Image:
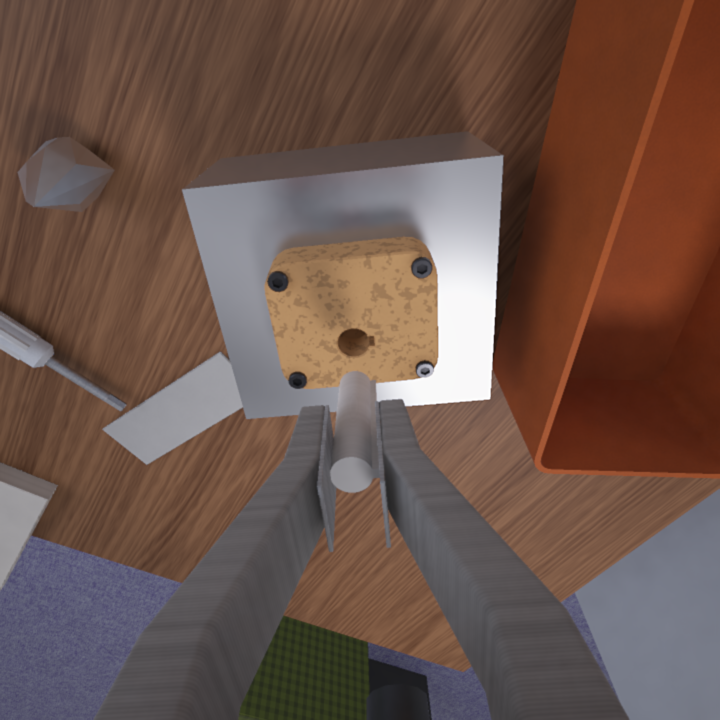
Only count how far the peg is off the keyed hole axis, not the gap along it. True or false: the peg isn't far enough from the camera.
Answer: False
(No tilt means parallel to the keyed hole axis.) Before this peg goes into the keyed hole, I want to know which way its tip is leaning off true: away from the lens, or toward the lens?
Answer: Away from the lens
